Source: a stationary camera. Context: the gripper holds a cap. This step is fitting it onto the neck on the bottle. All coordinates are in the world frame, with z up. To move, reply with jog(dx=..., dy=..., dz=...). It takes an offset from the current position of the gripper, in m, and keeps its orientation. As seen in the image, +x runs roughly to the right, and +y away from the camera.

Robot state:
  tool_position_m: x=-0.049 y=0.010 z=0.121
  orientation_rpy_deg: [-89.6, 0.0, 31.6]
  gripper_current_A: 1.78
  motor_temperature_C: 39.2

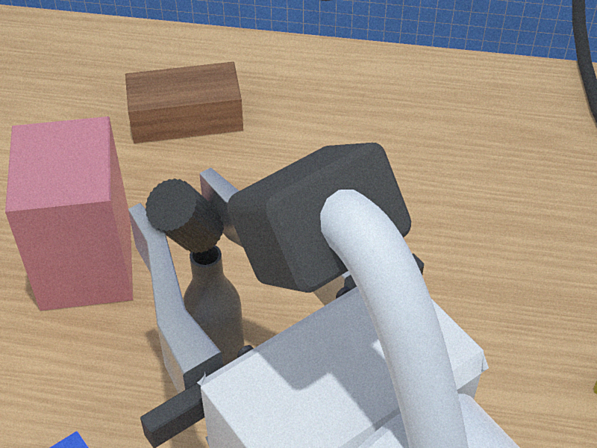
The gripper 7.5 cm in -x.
jog(dx=-0.075, dy=0.000, dz=0.000)
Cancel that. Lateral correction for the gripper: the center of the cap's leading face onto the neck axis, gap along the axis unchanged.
jog(dx=0.001, dy=0.000, dz=0.000)
